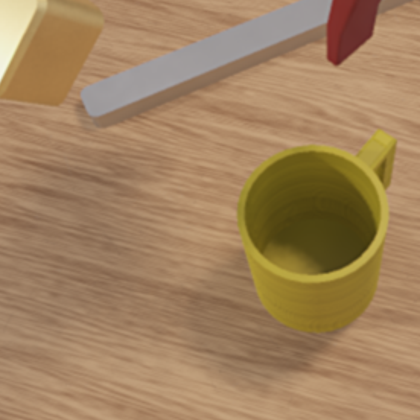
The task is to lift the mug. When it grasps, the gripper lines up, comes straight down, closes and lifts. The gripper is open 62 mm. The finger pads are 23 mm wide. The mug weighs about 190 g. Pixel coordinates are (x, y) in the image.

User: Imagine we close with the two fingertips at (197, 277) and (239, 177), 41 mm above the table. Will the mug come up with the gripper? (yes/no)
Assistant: no
